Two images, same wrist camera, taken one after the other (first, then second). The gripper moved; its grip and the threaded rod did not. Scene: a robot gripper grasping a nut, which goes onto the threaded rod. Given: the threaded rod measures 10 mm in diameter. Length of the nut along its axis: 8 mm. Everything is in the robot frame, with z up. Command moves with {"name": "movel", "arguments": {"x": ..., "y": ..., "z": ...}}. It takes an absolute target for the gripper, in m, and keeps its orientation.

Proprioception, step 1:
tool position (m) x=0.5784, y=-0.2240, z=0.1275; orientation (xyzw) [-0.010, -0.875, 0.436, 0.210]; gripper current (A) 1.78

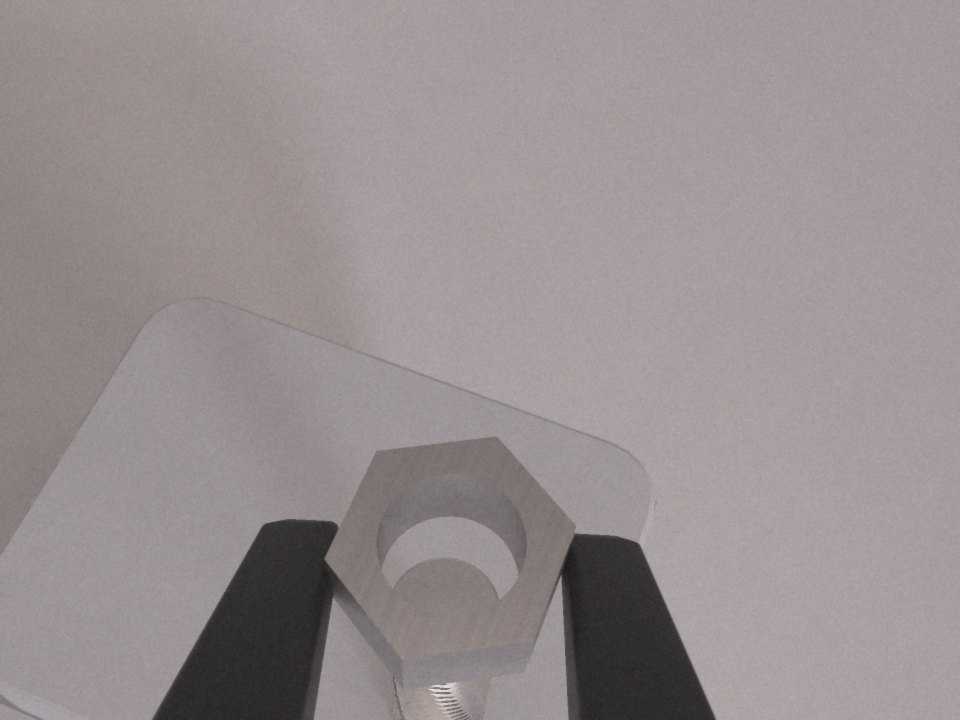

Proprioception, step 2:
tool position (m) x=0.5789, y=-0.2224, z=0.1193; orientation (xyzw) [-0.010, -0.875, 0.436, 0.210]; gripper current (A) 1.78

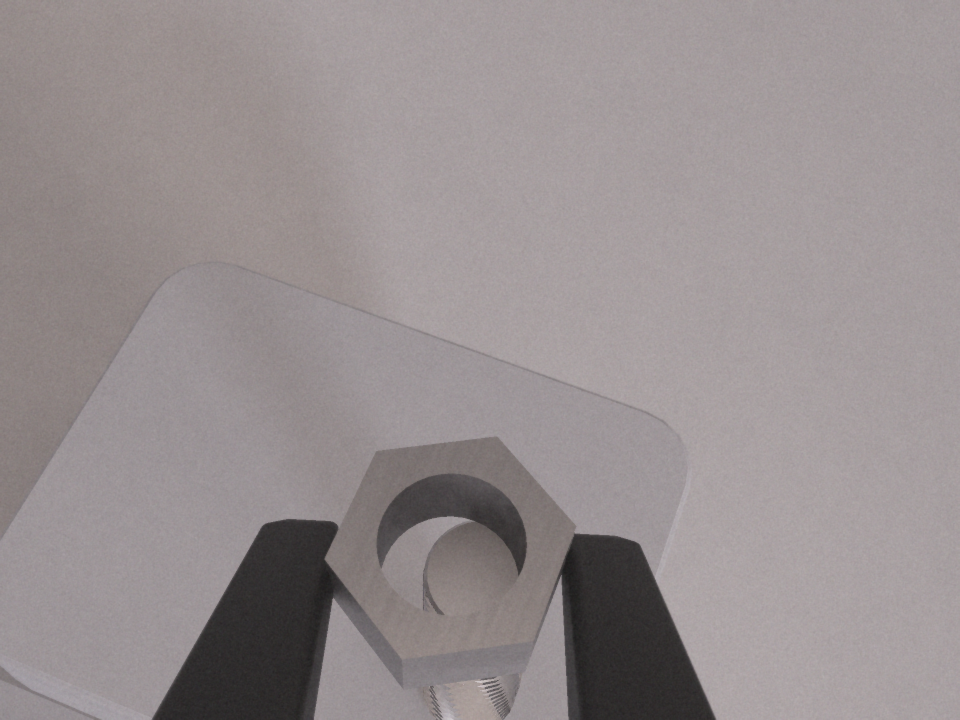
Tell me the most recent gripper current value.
1.78 A

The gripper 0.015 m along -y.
{"name": "movel", "arguments": {"x": 0.5789, "y": -0.2374, "z": 0.1193}}
